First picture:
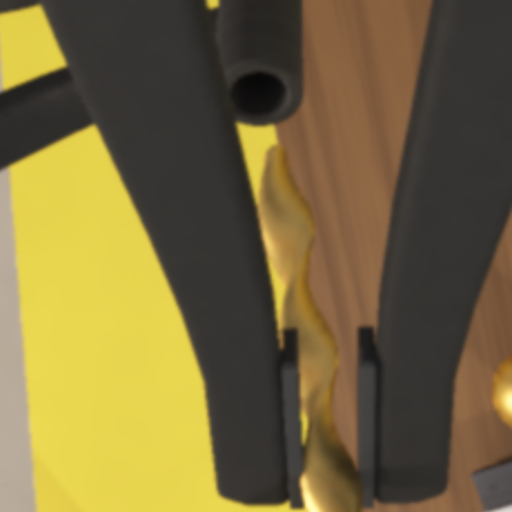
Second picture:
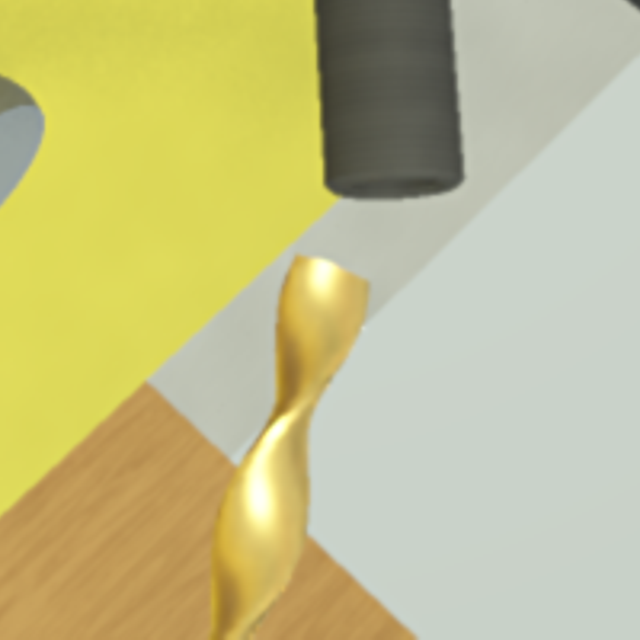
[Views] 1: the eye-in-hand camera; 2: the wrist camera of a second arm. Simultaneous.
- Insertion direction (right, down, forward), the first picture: [0.02, -0.76, 0.65]
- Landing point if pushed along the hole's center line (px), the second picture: [328, 190]
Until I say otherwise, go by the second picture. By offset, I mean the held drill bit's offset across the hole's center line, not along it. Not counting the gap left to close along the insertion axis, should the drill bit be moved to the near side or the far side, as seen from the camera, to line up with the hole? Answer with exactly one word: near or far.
far
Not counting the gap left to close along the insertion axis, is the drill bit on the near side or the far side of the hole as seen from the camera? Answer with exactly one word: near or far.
near
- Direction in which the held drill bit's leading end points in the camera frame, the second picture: [0.29, -0.89, 0.34]
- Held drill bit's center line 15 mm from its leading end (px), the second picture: [264, 515]
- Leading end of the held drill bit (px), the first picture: [275, 158]
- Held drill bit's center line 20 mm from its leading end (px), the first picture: [307, 343]
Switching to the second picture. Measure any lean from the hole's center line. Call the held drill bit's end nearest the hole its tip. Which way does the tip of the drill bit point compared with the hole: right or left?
Right
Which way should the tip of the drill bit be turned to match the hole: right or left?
Left
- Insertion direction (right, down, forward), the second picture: [-0.04, -0.93, 0.36]
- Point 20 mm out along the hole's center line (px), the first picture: [256, 243]
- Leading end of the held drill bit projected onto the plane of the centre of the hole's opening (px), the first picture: [275, 125]
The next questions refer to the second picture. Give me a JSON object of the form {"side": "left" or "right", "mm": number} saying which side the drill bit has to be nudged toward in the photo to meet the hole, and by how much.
{"side": "right", "mm": 4.1}
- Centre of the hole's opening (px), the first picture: [258, 96]
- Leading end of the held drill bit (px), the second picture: [332, 268]
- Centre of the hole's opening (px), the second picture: [394, 188]
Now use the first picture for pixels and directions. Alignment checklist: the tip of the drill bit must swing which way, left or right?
right
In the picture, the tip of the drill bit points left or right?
left
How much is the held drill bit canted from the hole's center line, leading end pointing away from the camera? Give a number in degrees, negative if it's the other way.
-17
